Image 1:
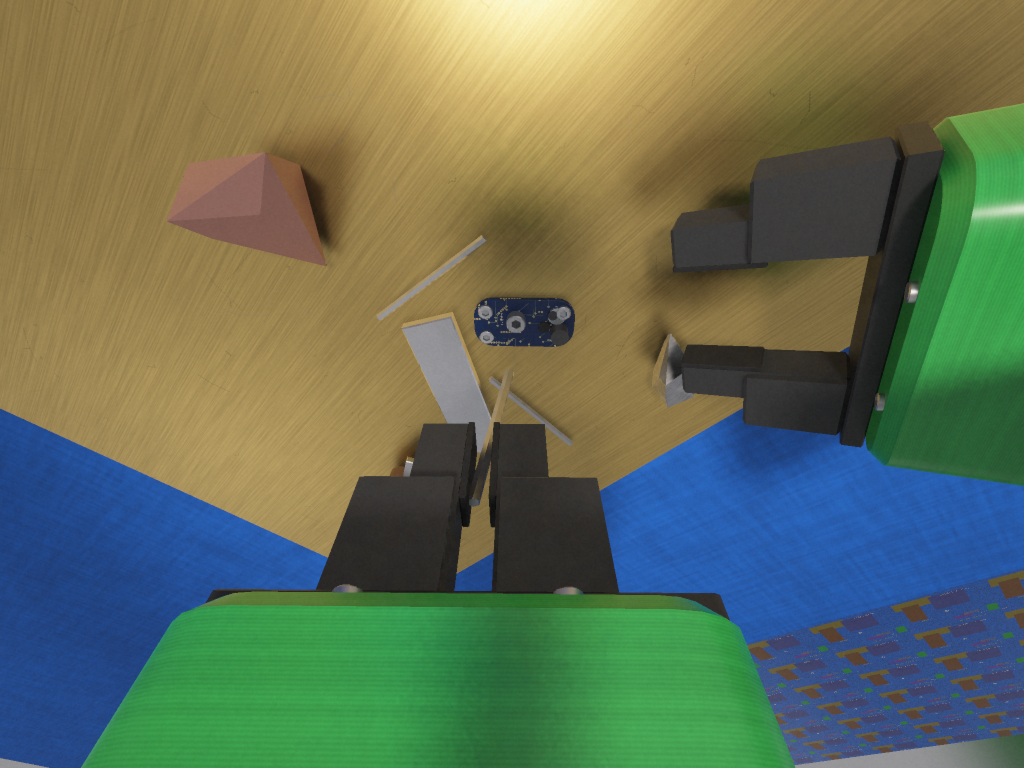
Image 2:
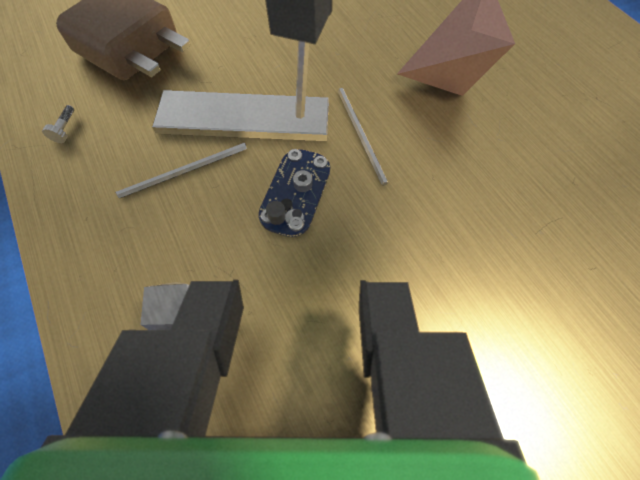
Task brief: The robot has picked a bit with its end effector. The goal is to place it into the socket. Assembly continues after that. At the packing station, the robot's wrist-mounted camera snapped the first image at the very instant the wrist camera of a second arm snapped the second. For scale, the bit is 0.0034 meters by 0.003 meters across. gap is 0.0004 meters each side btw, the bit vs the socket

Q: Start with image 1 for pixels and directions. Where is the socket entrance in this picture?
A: (515, 325)
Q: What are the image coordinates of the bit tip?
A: (509, 372)
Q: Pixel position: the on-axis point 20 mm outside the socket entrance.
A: (514, 349)
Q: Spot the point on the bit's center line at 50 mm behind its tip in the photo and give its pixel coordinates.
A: (482, 469)
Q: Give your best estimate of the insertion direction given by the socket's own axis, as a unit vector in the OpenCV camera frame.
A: [0.04, -0.59, 0.80]
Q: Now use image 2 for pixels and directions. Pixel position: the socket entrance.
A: (302, 177)
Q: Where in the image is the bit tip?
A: (299, 115)
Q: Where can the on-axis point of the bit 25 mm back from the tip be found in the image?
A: (303, 50)
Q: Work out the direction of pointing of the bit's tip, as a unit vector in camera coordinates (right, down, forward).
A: [-0.10, 0.50, 0.86]
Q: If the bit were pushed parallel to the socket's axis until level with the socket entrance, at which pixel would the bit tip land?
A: (303, 175)
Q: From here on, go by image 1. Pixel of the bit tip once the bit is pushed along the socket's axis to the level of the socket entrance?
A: (513, 325)
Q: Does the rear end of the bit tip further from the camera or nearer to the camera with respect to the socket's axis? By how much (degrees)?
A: nearer, 3°
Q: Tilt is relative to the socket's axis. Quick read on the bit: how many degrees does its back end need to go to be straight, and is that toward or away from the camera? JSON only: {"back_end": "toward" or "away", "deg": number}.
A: {"back_end": "away", "deg": 3}
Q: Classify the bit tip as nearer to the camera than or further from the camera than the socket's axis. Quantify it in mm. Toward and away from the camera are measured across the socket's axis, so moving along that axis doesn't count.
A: further, 0.1 mm
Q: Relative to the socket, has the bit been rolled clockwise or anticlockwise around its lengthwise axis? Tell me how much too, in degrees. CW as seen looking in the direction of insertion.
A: Unclear from this view: somewhere between 14° clockwise and 17° anticlockwise. A closer look or another angle would help.
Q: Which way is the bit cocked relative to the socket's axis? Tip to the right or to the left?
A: right
